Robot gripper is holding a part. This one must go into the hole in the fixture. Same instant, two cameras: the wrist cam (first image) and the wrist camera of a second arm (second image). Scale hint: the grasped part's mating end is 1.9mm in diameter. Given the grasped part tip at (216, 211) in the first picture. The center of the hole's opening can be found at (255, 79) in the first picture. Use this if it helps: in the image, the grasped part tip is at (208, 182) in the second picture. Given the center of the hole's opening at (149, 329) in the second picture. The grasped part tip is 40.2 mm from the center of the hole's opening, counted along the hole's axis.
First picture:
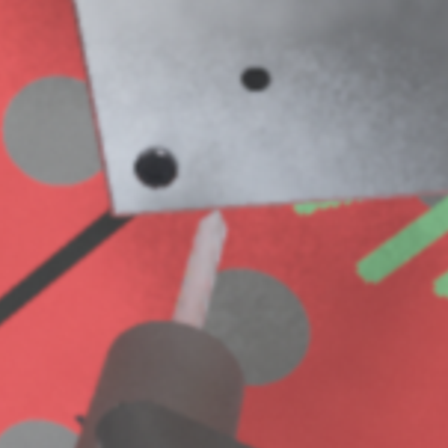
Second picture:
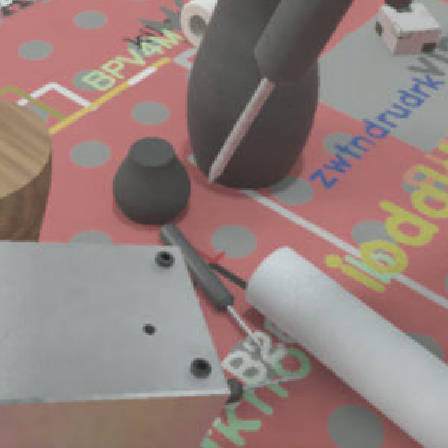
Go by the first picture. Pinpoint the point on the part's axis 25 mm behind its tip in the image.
(169, 390)
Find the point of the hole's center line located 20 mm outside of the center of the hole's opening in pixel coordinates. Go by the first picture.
(247, 141)
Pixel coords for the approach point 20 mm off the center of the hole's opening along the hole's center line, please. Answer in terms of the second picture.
(177, 262)
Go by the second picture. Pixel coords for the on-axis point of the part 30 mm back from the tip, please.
(304, 22)
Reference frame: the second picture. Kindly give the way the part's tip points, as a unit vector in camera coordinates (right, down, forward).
[-0.37, 0.60, 0.71]
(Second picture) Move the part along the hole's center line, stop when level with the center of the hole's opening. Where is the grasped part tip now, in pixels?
(146, 334)
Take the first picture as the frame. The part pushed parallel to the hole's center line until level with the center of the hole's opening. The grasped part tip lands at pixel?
(239, 70)
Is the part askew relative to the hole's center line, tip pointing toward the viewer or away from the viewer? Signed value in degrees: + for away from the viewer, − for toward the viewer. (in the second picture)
1
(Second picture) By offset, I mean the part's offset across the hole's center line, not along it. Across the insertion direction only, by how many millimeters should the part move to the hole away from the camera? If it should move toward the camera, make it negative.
+1.6 mm
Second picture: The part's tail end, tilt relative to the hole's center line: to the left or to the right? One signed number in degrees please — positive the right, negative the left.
7
